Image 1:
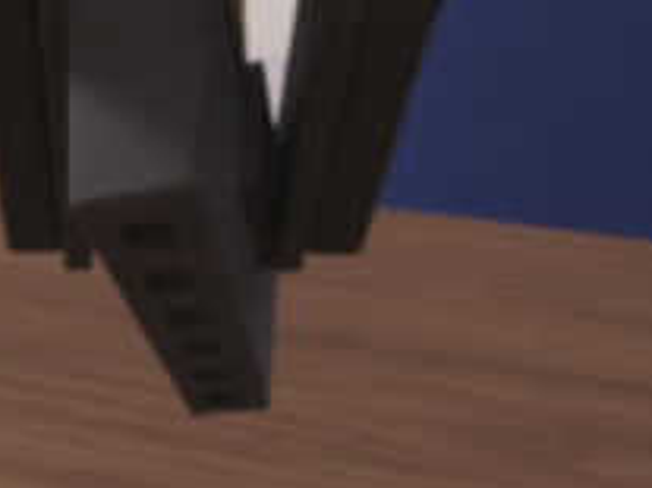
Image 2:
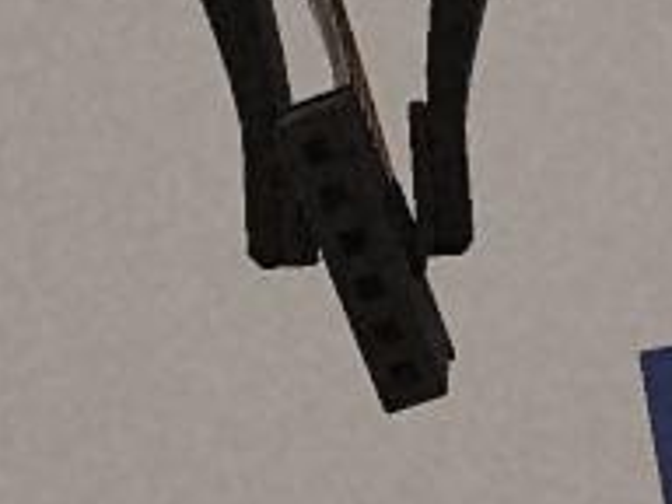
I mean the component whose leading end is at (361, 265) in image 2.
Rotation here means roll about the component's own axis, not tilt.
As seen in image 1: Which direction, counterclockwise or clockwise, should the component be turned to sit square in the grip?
Clockwise
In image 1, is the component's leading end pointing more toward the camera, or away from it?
Toward
